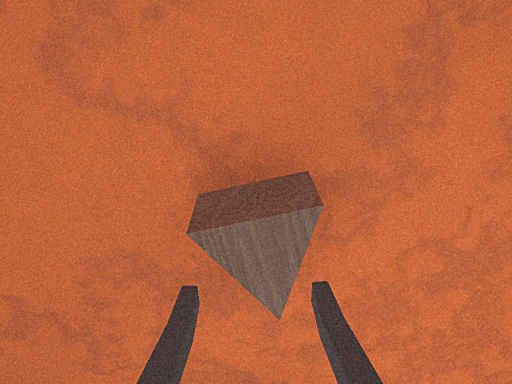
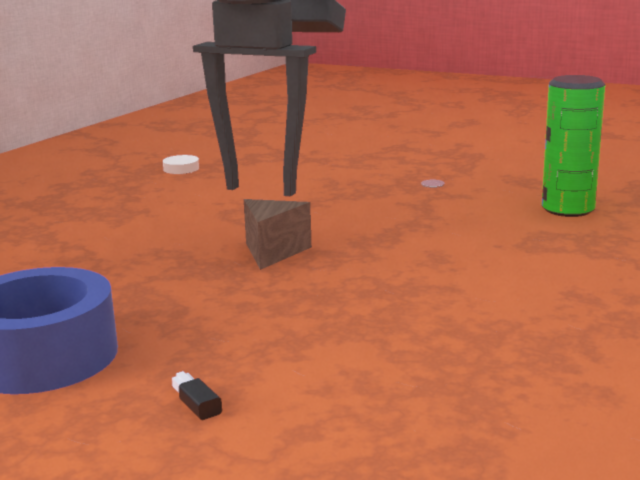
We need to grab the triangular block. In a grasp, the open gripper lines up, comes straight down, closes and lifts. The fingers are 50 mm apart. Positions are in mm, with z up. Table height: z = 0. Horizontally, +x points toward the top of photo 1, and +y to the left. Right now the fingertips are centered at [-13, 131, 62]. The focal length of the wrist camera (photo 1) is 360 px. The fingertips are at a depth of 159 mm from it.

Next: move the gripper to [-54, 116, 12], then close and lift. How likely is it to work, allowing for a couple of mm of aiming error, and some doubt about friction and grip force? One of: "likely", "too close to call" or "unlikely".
unlikely

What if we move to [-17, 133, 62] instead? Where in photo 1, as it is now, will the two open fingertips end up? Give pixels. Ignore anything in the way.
[194, 304] and [306, 300]

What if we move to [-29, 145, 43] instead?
[177, 297] and [275, 294]
